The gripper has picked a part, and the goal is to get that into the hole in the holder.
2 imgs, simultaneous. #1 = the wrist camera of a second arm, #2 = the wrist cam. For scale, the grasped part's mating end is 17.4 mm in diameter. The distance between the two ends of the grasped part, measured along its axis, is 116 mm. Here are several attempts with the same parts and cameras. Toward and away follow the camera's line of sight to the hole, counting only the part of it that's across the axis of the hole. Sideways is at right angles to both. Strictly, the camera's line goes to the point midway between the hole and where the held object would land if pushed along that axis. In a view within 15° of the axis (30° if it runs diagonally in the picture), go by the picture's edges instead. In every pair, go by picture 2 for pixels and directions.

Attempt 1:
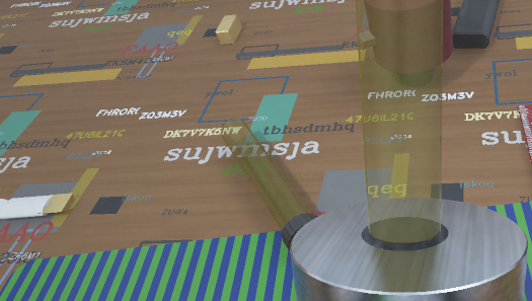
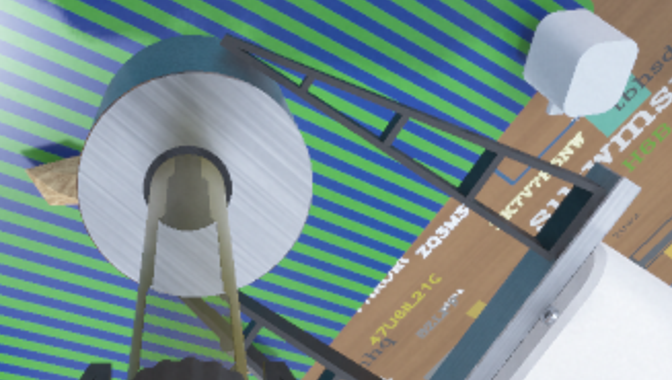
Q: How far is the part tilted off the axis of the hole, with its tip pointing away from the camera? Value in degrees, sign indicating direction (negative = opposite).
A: 0

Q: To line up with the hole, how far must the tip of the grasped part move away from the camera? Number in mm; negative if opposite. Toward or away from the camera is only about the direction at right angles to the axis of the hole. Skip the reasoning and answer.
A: 0

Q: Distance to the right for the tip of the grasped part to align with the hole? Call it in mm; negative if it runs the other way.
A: 0
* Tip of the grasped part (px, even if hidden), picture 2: [187, 188]
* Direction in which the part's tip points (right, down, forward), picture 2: [-0.01, -0.29, 0.96]

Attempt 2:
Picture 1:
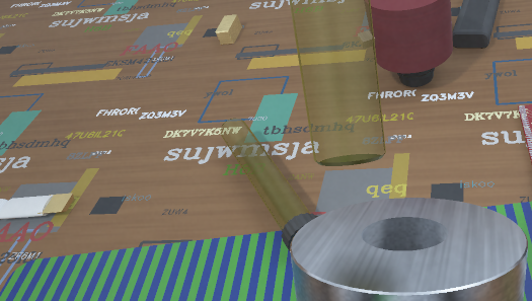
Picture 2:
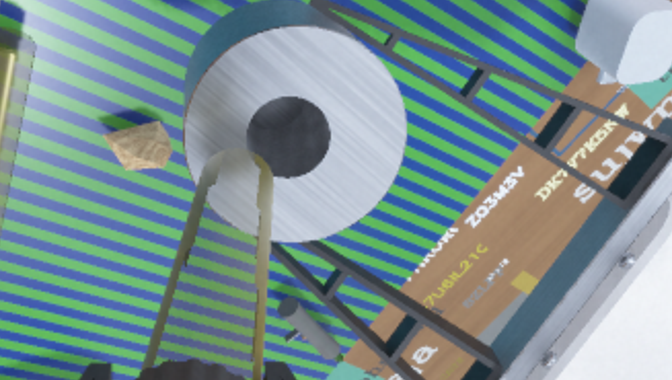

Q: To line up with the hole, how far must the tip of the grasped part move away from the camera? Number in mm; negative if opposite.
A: -3

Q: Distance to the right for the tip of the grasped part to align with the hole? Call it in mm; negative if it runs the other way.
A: +15
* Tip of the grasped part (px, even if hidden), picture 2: [236, 182]
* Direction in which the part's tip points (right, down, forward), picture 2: [0.09, -0.30, 0.95]

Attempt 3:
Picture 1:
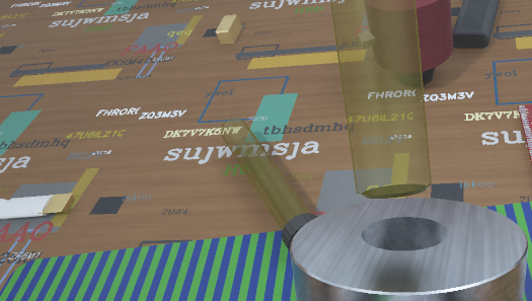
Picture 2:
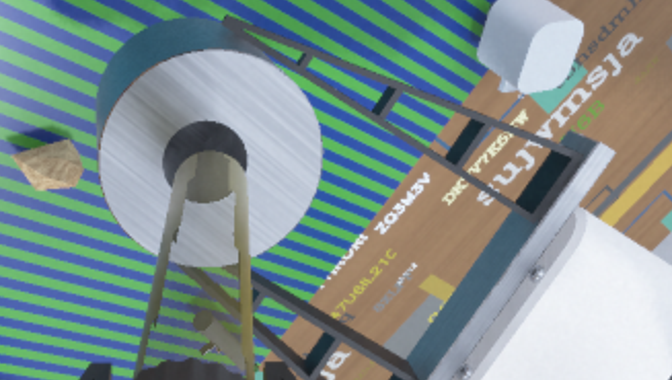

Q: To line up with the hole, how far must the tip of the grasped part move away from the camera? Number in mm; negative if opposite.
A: -2

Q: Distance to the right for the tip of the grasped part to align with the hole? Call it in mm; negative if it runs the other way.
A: +1
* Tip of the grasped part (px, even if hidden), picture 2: [210, 185]
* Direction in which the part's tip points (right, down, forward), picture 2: [0.03, -0.30, 0.95]

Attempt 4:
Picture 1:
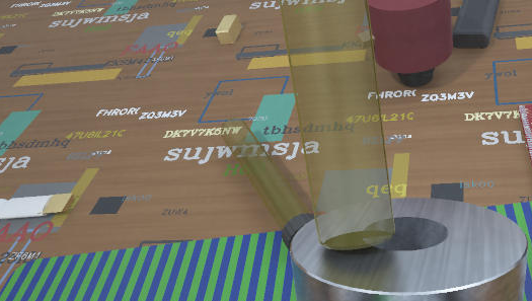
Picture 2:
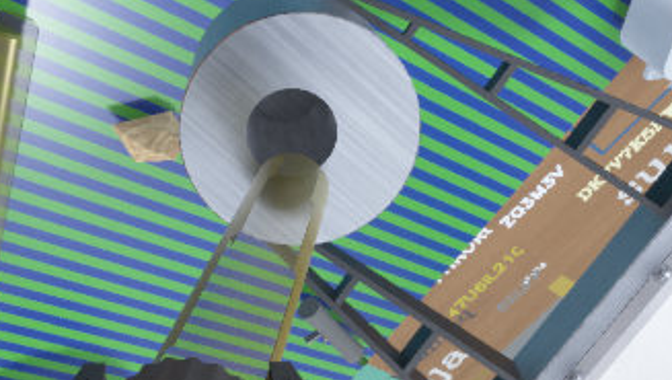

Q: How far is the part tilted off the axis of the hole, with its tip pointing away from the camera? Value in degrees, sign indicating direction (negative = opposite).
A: +2

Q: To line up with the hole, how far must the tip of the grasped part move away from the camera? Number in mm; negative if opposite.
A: -13
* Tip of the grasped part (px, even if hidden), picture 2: [292, 187]
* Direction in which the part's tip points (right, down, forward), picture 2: [0.21, -0.29, 0.93]

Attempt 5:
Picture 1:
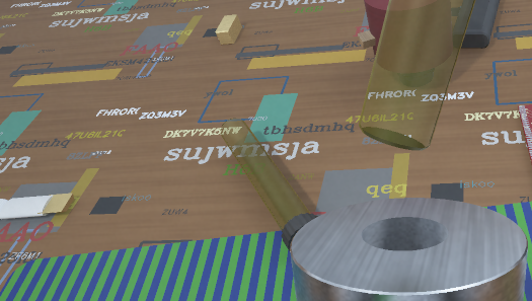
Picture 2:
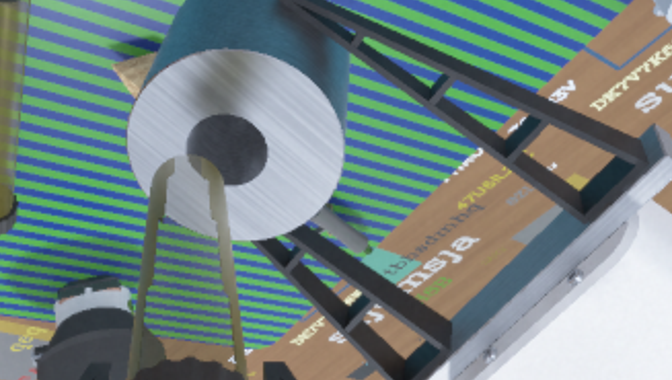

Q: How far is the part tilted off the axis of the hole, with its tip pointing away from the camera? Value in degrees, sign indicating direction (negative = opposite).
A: +17

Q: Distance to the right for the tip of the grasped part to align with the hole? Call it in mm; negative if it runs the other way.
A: +7
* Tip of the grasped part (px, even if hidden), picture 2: [187, 188]
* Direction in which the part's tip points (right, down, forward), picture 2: [-0.01, -0.29, 0.96]

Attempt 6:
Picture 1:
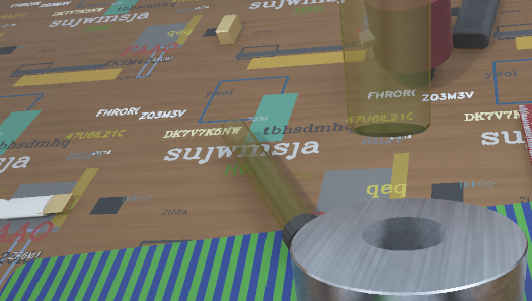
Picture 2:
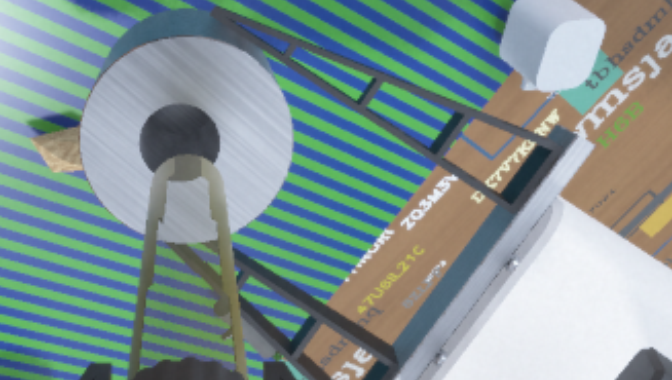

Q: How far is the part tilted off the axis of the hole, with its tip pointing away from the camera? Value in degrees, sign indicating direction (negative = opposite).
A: 0

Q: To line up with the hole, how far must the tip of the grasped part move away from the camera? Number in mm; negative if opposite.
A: -4

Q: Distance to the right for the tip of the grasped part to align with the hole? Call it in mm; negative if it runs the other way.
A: -2
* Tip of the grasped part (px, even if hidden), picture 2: [187, 188]
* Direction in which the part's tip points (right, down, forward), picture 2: [-0.01, -0.29, 0.96]
